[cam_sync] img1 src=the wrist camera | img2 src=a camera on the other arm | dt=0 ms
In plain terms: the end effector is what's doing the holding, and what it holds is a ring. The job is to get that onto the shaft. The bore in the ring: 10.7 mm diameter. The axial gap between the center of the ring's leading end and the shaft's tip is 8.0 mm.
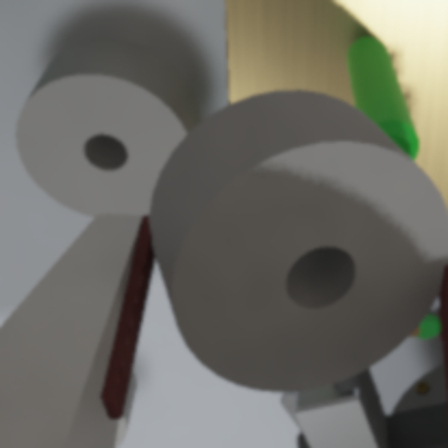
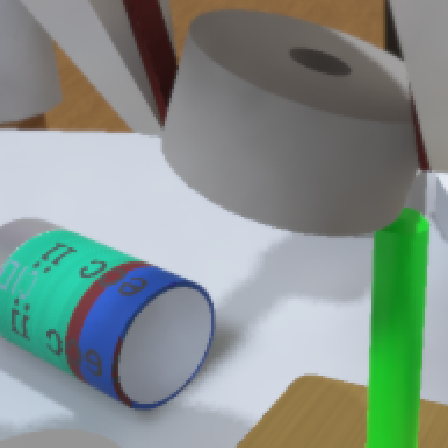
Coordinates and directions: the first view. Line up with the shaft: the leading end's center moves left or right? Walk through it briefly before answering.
Leading end at (281, 212), shaft at (392, 151)
Gap along the axis ≈ 8.0 mm
Pushed straight on, it lands at (282, 190)
Its miss has a component of 114.2 px left
Scale that way ≈ 5.81 px/mm
Offset = 114.2 / 5.81 = 19.7 mm
Answer: right
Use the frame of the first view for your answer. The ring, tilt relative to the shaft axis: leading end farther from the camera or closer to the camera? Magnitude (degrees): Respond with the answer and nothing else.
3 degrees closer
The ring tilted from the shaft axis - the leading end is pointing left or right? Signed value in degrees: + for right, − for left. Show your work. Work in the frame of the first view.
Leading end at (281, 212)
20 mm back along its center line: (321, 278)
If it were straight, that would be at (278, 280)
The difference has a component of 42.1 px right
At about 7.02 px/mm, that's 42.1 / 7.02 = 6.0 mm
Its rear end leans asin(6.0 / 20) = 17° that way, so its leading end points left
Answer: -17
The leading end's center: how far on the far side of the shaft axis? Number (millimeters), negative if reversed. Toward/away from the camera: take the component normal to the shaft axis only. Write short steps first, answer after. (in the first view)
The first view: leading end at (281, 212), shaft at (392, 151)
The second view: leading end at (286, 167), shaft at (402, 213)
Let g be the gap along the axis, d the offset away from the first view's camera, and s the offset to the right in the first view
s ≈ -19.6 mm
In the first view it looks 4.8 mm out along the axis: 0.42 g + 0.89 d + 0.16 s = 4.8
In the second view it looks 6.9 mm out along the axis: 0.93 g - 0.35 d - 0.07 s = 6.9
Solving: g = 7.9 mm, d = 5.2 mm
Answer: 5.2
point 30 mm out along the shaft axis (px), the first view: (416, 241)
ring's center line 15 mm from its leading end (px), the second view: (311, 89)
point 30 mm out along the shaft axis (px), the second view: (410, 44)
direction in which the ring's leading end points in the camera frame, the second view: [-0.34, 0.87, 0.35]
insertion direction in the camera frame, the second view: [-0.05, 0.96, 0.27]
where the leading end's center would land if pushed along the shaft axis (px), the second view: (286, 211)
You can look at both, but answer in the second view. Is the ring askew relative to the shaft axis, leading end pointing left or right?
left
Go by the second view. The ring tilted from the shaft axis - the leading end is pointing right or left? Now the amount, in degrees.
16 degrees left
